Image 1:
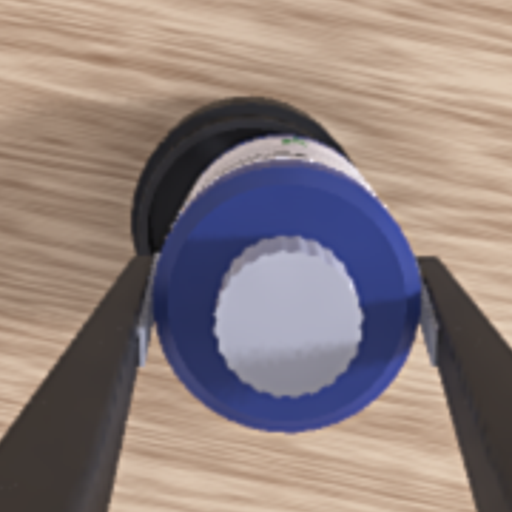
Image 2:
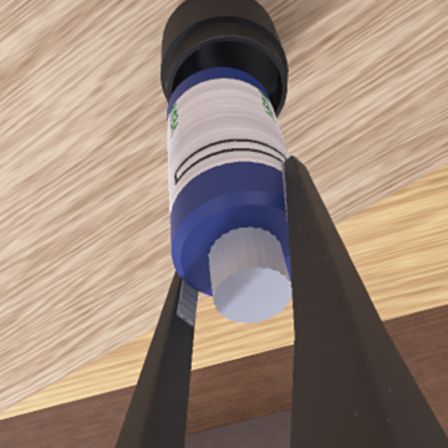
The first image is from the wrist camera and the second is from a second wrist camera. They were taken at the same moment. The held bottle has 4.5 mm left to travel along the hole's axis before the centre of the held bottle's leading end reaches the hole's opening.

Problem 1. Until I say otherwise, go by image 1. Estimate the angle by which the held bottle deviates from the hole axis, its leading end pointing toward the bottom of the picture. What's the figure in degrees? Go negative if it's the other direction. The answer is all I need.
1
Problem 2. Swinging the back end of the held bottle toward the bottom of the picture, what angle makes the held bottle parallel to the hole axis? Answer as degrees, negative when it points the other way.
1
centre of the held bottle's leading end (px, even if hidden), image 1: [281, 230]
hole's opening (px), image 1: [250, 230]
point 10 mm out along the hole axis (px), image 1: [250, 239]
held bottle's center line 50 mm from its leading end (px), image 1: [285, 282]
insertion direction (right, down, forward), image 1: [-0.02, -0.06, 1.00]
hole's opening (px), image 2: [227, 92]
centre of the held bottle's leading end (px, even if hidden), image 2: [218, 111]
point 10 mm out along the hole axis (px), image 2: [230, 108]
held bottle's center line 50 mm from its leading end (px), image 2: [237, 213]
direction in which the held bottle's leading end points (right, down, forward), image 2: [-0.12, -0.54, 0.83]
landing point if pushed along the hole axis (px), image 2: [217, 104]
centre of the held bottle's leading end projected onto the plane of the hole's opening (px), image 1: [280, 226]
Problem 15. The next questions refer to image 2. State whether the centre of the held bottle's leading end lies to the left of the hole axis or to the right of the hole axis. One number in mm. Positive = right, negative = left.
-4
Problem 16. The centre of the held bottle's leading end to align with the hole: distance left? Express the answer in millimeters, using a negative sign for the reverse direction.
-4
